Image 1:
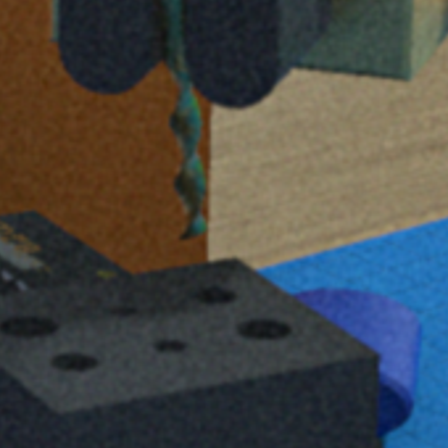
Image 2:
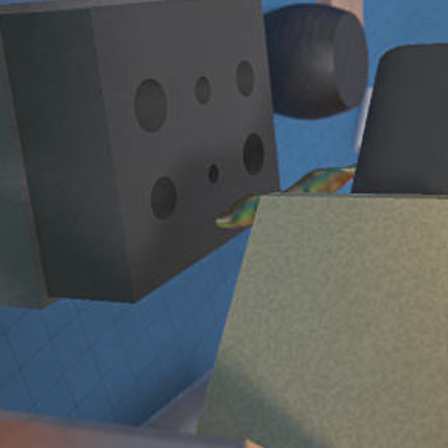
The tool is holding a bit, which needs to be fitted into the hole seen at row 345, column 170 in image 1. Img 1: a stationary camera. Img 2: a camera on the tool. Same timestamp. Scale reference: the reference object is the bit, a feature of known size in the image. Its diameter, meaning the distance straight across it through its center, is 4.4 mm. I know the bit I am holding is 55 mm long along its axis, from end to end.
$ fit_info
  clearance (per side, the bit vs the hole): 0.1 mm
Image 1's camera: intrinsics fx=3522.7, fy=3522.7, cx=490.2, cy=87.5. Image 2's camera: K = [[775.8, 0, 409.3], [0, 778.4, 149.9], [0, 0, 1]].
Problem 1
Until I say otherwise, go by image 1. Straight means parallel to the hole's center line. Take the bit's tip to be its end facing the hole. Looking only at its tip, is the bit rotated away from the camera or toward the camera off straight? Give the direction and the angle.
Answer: Away from the camera, 22.5°
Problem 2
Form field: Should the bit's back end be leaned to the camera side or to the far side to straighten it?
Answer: The back end should be leaned 22.5° to the far side.
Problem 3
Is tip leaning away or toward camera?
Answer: away
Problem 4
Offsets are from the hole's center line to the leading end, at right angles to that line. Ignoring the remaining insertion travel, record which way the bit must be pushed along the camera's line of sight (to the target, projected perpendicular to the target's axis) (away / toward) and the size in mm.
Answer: Toward, 21.2 mm
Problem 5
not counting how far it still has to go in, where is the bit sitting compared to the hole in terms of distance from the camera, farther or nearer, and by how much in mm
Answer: farther, 21.2 mm
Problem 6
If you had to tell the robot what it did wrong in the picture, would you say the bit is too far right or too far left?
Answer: I'd say it's too far right.
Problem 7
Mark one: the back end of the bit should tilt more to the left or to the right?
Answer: right
